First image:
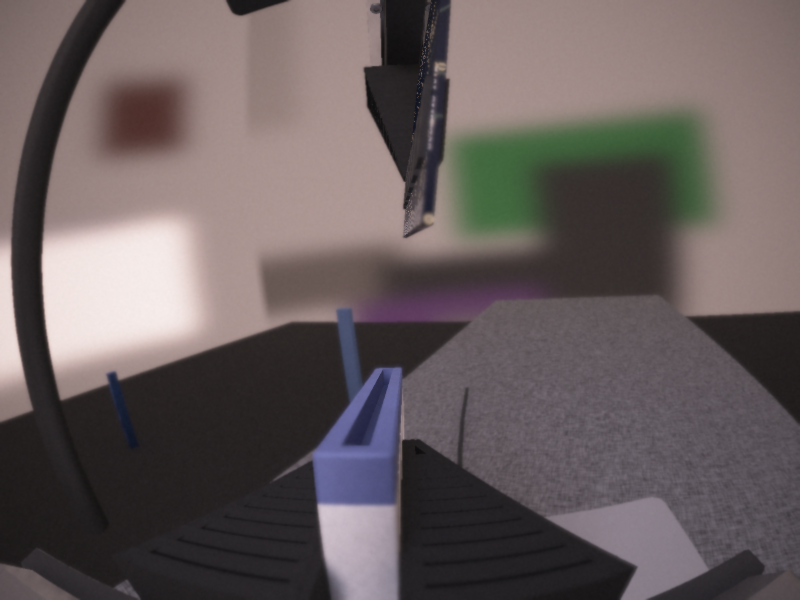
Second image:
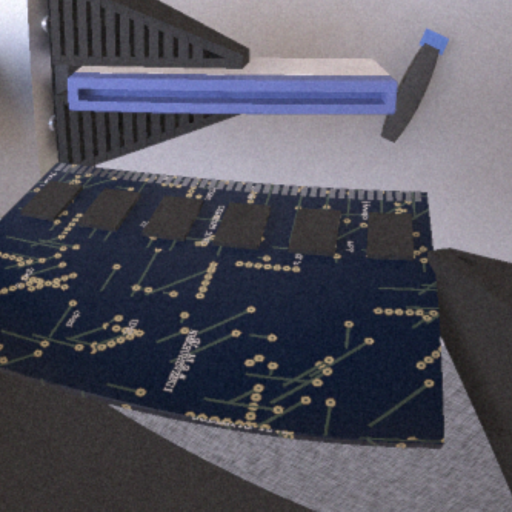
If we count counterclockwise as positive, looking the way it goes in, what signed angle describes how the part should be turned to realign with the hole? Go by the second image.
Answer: -2°

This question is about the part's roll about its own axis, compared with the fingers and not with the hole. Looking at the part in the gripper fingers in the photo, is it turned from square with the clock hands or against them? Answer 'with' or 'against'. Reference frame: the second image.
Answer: against

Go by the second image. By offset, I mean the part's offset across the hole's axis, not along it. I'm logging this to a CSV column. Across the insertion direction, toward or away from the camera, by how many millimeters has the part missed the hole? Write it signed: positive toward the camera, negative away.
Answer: -9.0

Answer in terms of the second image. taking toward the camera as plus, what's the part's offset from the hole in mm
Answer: -9.0 mm

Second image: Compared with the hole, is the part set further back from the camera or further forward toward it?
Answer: Further back

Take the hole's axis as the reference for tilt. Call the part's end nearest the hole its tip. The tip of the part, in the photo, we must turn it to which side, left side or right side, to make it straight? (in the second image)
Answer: left

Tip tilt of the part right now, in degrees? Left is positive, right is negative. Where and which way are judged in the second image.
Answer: -12°

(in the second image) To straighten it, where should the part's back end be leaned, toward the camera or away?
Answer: It should be leaned toward the camera.

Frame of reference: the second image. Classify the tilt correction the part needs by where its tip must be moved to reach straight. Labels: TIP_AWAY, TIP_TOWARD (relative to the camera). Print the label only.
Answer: TIP_AWAY
